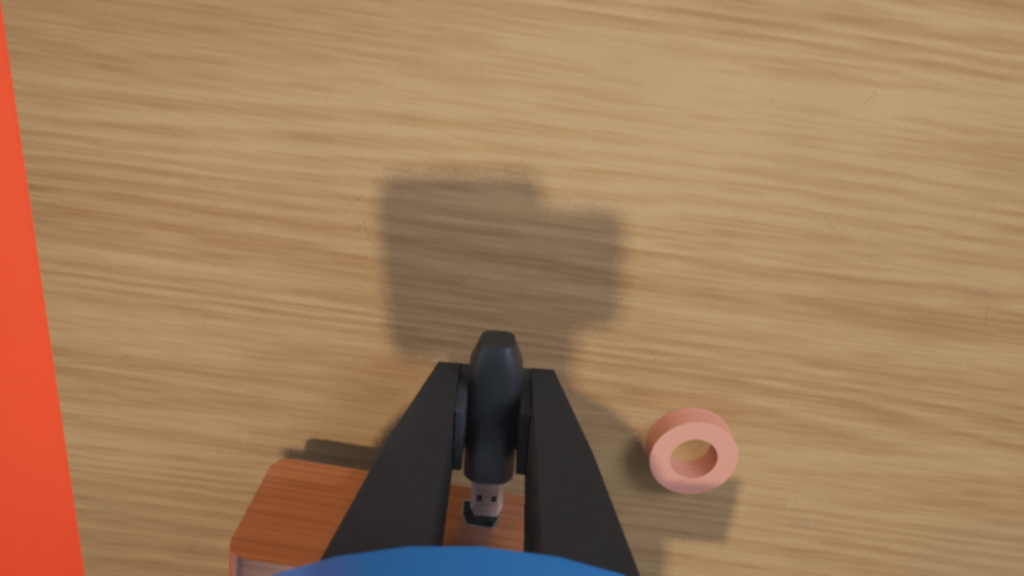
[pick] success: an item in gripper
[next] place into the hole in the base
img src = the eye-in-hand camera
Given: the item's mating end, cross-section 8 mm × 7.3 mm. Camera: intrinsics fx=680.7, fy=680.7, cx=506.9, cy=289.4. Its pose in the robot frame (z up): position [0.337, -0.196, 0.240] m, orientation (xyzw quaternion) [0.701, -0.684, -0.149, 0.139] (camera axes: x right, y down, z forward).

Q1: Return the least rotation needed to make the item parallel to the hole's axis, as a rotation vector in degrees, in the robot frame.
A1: [0, 0, -7]

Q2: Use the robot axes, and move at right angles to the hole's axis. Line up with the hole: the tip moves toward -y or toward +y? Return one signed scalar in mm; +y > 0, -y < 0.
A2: 1

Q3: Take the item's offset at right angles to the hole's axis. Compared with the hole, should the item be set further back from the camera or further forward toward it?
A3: Further forward

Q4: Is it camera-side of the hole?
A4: No.

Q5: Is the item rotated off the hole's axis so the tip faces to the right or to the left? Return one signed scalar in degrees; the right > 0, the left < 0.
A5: 6

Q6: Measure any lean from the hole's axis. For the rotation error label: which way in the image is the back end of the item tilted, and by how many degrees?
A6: Left, 6°

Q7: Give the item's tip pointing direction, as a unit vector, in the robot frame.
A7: [-1.00, 0.05, -0.01]

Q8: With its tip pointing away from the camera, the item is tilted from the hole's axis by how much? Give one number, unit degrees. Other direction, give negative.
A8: 1

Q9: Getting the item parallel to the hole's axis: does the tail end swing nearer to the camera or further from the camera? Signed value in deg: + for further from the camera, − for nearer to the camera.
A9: 1

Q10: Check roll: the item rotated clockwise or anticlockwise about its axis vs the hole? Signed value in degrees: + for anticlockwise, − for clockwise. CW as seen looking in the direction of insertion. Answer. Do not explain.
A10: 0

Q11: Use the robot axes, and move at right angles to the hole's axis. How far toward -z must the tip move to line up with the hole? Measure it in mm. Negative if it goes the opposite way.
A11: -1

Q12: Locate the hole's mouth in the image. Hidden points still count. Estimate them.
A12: (480, 514)

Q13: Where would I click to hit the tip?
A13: (486, 506)

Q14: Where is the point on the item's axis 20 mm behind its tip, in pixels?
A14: (490, 441)

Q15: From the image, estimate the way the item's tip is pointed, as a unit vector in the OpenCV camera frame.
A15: [-0.07, 0.91, 0.41]

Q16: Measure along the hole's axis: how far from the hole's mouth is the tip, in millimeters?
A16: 2 mm

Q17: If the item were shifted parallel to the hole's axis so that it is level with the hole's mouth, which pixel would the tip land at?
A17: (484, 511)

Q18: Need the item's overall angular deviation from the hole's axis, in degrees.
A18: 7

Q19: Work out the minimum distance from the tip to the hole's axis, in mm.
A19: 2
